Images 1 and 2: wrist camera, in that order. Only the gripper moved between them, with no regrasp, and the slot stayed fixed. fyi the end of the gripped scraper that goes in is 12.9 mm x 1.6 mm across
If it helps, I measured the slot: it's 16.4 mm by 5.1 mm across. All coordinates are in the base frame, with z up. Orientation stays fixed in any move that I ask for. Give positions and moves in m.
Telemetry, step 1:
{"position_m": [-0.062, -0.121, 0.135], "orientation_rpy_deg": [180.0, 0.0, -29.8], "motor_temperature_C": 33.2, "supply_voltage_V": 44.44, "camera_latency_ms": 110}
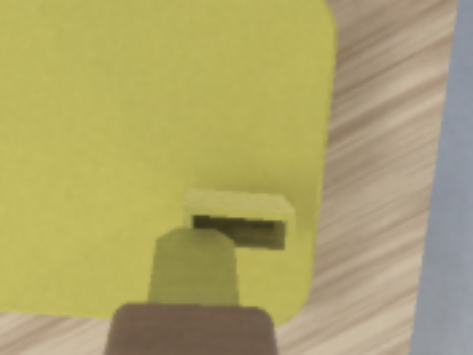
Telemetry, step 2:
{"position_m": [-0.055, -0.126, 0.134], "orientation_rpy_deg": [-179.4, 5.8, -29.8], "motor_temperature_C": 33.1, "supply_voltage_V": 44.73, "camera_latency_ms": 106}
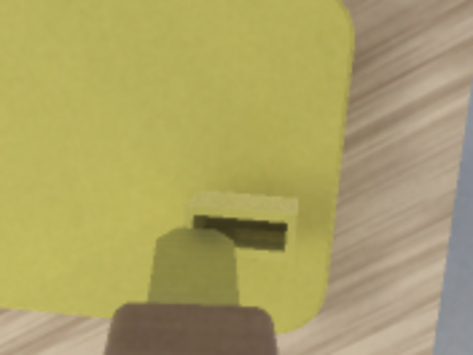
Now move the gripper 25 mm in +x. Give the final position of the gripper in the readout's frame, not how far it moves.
[-0.030, -0.126, 0.134]
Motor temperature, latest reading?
33.1 C
